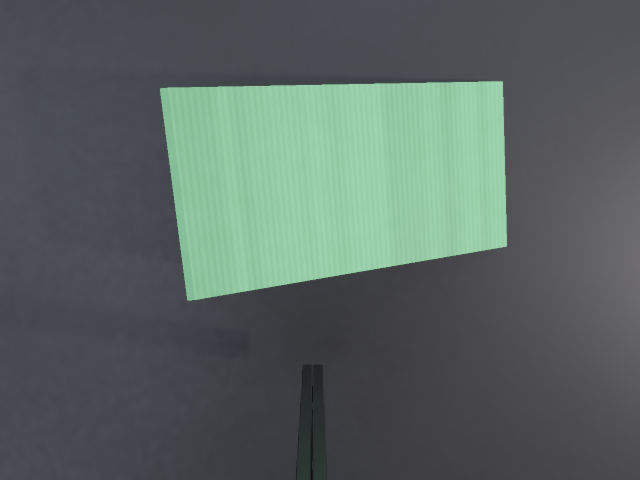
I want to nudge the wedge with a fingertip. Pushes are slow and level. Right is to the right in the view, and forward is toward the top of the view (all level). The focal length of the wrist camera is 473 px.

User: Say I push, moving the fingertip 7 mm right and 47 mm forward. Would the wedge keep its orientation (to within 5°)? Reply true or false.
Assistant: false

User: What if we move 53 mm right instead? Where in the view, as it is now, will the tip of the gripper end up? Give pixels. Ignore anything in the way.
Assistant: (480, 377)

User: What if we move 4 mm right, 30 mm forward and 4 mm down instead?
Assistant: (326, 282)
